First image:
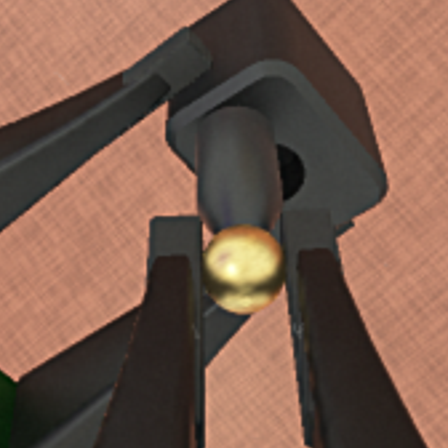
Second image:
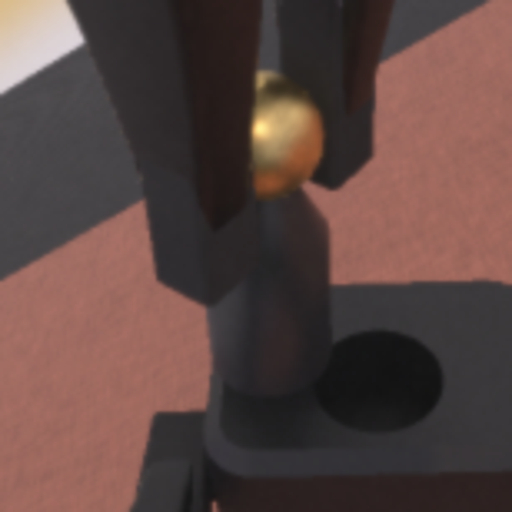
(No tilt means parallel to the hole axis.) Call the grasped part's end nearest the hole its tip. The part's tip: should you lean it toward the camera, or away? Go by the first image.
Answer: away
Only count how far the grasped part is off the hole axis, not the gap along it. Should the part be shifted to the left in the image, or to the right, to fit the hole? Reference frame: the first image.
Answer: It should be shifted to the right.
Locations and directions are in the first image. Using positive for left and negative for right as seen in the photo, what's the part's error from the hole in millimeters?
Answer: +5.3 mm
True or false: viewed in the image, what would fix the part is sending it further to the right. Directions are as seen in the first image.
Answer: True
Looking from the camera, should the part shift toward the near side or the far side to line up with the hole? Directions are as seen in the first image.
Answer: Far side
